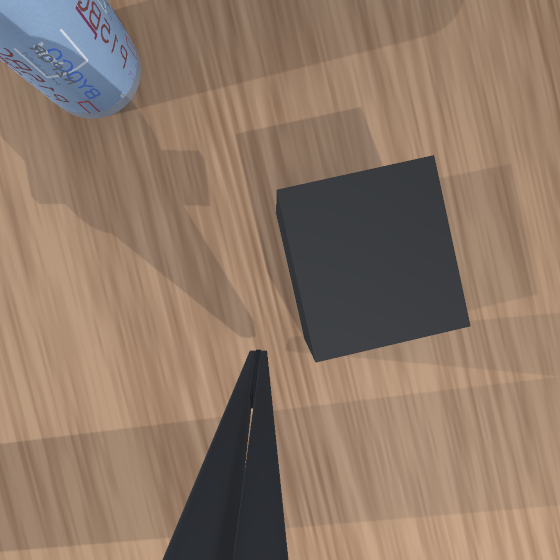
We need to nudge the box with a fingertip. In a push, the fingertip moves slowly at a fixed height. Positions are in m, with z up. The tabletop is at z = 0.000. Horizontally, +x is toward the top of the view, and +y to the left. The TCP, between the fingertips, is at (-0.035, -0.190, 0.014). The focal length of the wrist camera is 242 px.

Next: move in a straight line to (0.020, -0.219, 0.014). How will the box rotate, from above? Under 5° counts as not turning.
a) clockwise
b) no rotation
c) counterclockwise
a
